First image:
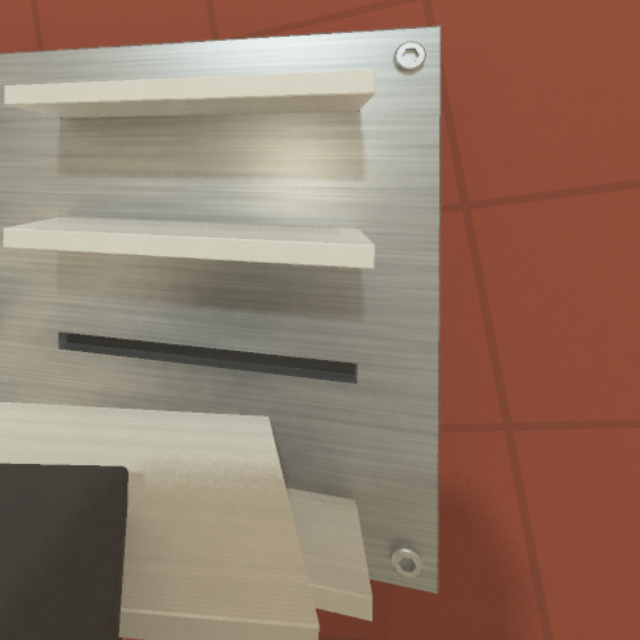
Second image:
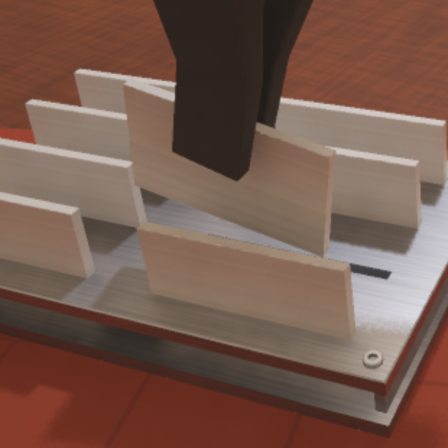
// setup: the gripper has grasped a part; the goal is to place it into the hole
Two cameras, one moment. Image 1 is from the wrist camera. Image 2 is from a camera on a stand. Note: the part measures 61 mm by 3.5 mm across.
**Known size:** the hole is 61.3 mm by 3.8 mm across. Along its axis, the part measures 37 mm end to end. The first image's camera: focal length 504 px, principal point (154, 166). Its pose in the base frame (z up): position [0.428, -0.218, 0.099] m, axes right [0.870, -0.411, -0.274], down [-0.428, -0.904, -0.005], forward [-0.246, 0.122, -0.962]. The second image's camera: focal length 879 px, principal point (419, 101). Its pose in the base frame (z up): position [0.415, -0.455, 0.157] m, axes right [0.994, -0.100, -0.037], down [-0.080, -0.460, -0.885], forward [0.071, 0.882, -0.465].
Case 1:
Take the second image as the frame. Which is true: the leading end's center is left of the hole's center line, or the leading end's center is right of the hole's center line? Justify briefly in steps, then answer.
Leading end at (229, 217), hole at (293, 255)
Gap along the axis ≈ 15.5 mm
Pushed straight in, it lands at (236, 260)
Its miss has a component of 56.6 px left
Scale that way ≈ 3.47 px/mm
Offset = 56.6 / 3.47 = 16.3 mm
Answer: Left

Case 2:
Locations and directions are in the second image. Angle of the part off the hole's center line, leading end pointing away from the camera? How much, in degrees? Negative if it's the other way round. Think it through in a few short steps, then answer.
If it were straight, the part would be seen about 56° from end-on
It's seen about 45° from end-on
Its back end leans 56 - 45 = 11° towards the camera, so its leading end points away from the camera
Answer: 11

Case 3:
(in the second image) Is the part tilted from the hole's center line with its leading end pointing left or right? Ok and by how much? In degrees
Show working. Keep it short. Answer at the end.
Leading end at (229, 217)
10 mm back along its center line: (228, 191)
If it were straight, that would be at (224, 187)
The difference has a component of 3.8 px right
At about 3.68 px/mm, that's 3.8 / 3.68 = 1.0 mm
Its back end leans asin(1.0 / 10) = 6° that way, so its leading end points left
Answer: Left, 6 degrees

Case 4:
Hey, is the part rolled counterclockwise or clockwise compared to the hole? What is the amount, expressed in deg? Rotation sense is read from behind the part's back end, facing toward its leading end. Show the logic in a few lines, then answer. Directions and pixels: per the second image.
Across its leading end, its midline runs from (138, 182) to (325, 254)
Matched to the hole, that would run from (136, 183) to (326, 252)
So it's rolled about 1° clockwise
Answer: Clockwise, 1 degree
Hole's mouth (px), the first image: (195, 355)
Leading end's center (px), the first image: (97, 415)
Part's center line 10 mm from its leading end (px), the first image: (85, 452)
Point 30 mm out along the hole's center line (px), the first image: (155, 428)
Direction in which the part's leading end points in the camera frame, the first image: [0.08, -0.10, 0.99]
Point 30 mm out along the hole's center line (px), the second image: (282, 169)
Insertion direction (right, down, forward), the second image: [0.04, 0.88, 0.46]
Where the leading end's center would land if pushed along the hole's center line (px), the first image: (125, 381)
